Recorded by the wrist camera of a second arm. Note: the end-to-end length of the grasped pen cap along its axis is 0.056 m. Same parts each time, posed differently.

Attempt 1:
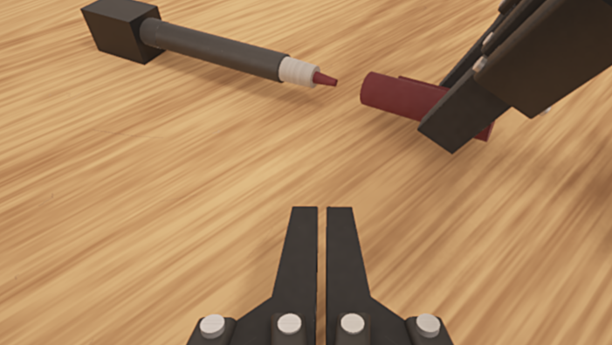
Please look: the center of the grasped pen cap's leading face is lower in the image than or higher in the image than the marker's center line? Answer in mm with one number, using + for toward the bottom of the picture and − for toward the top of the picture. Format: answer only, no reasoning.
-2
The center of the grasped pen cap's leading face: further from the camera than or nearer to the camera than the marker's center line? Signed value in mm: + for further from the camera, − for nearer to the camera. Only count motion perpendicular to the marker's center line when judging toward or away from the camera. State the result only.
2
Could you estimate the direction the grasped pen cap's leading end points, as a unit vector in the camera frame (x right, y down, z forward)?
[-0.87, -0.30, 0.39]
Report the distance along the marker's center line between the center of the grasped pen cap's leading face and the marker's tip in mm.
14 mm

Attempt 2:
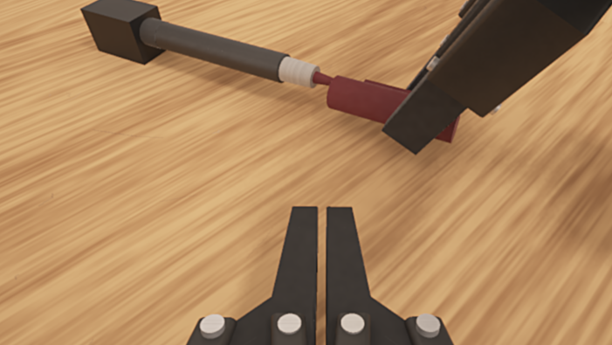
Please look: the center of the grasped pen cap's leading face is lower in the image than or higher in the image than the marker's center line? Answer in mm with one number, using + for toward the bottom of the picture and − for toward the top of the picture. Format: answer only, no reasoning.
4
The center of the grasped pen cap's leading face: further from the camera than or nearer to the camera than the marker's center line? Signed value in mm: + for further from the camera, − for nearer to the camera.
-2
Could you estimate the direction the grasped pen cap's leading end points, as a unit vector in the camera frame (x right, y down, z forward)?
[-0.90, -0.28, 0.33]
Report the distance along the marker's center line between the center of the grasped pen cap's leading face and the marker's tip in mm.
1 mm

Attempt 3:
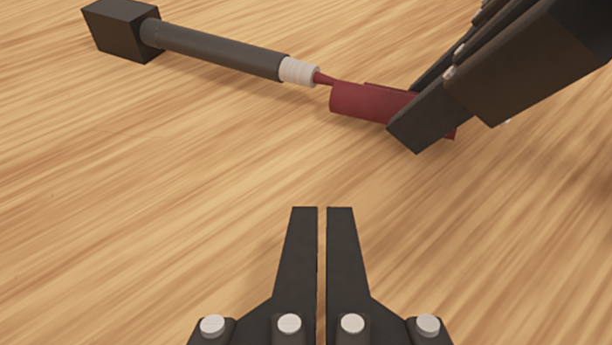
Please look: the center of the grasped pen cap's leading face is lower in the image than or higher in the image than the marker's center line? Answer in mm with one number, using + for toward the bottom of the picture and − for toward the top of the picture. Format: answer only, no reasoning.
6
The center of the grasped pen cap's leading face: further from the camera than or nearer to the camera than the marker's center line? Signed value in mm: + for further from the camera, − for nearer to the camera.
0
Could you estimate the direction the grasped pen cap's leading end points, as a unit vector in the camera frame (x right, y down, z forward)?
[-0.94, -0.23, 0.25]
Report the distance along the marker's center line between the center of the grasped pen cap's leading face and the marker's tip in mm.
1 mm

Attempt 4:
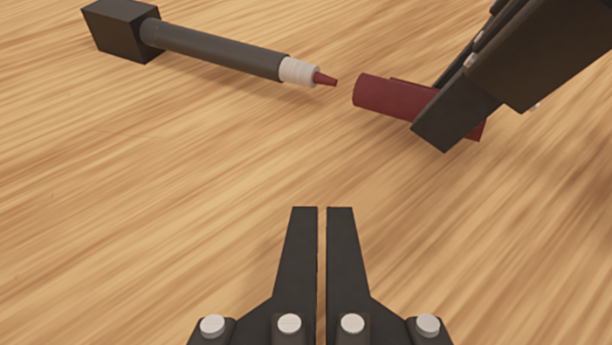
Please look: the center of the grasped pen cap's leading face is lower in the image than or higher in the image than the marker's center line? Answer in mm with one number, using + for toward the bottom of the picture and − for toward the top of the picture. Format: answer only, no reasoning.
0
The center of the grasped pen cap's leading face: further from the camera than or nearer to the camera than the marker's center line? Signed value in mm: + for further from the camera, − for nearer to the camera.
0
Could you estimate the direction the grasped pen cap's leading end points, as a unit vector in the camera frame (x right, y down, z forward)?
[-0.90, -0.29, 0.32]
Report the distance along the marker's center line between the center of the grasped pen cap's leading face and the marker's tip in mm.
11 mm

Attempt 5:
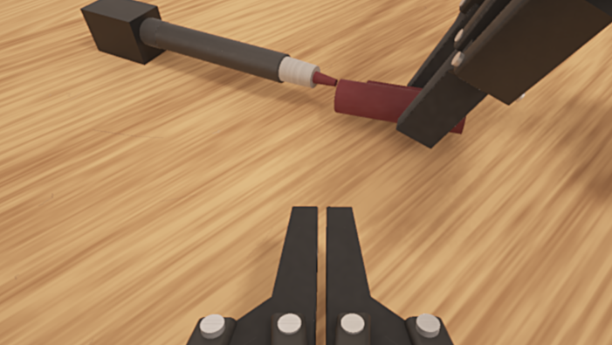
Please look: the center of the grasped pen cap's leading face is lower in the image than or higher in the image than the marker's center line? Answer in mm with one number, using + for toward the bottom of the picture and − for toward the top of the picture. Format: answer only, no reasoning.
5
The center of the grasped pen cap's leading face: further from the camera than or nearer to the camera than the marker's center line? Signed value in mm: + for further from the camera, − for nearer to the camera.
-1
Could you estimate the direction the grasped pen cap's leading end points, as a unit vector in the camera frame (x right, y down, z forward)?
[-0.96, -0.18, 0.20]
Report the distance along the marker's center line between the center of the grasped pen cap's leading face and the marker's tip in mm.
3 mm

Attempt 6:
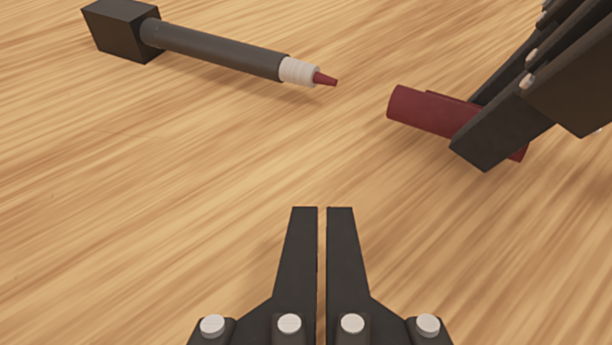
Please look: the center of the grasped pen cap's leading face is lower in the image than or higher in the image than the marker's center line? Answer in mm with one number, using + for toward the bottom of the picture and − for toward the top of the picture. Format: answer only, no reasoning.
1
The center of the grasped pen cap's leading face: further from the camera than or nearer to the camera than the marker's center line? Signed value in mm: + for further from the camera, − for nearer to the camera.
-3
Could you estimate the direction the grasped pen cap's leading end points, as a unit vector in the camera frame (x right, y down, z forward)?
[-0.90, -0.33, 0.30]
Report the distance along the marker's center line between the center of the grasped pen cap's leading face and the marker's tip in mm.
28 mm

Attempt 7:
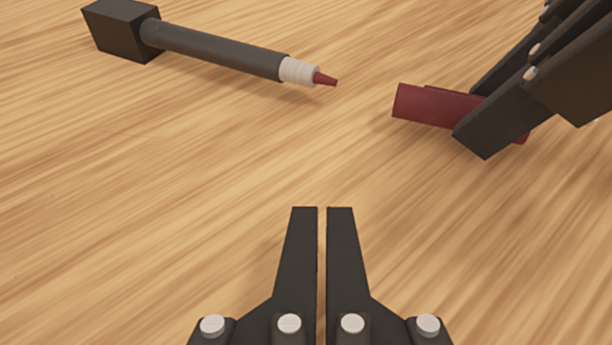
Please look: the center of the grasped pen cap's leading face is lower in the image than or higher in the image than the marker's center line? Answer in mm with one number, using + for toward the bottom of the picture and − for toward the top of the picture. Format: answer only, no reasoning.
0
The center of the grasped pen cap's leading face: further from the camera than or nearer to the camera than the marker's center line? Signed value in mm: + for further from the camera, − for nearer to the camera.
0
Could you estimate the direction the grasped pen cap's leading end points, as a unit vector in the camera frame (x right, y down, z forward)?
[-0.97, -0.22, 0.09]
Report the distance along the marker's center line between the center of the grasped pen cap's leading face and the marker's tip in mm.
29 mm
